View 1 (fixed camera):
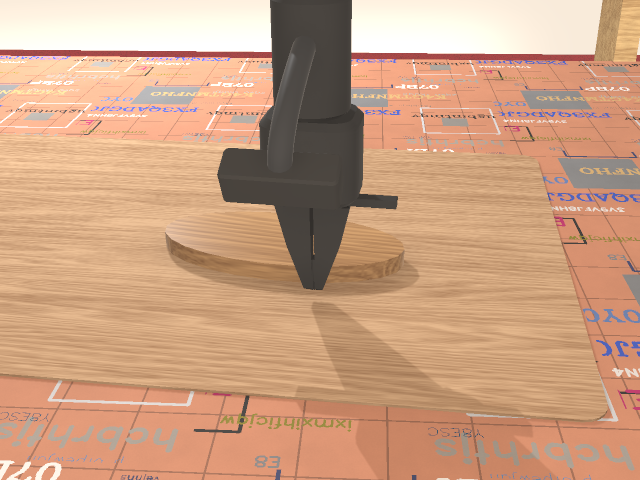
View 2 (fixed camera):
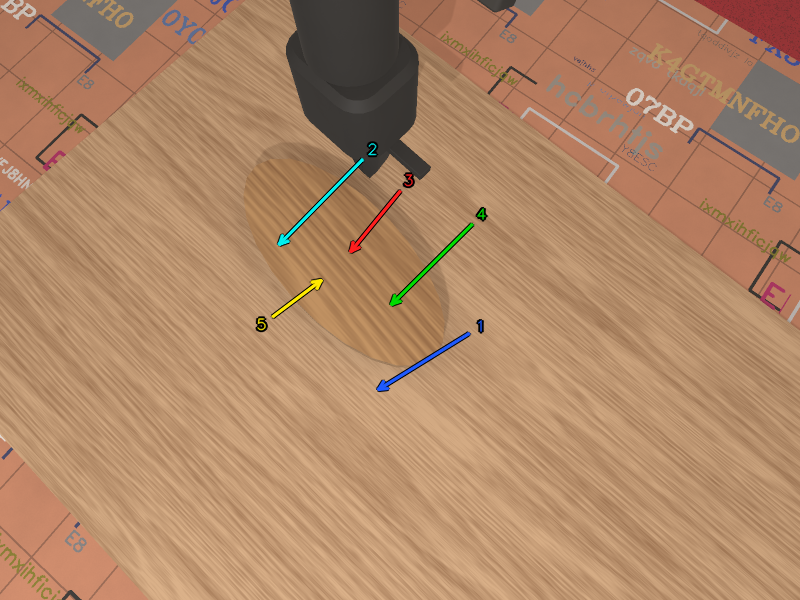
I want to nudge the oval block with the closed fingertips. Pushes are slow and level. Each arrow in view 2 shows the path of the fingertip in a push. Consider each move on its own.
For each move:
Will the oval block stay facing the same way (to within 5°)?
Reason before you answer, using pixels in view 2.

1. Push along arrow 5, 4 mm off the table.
Center of mass: (341, 259)
Path: (273, 316) to (321, 280)
Looking along the push, its line passes 2 mm right of the center of mass.
That leaves almost no lever to turn it.
Answer: Yes

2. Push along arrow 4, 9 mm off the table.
Center of mass: (341, 259)
Path: (471, 224) to (391, 304)
Looking along the push, its line passes 50 mm left of the center of mass.
Pushing on the left turns it clockwise.
Answer: No

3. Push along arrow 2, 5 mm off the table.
Center of mass: (341, 259)
Path: (362, 159) to (279, 244)
Looking along the push, its line passes 43 mm right of the center of mass.
Pushing on the right turns it counterclockwise.
Answer: No
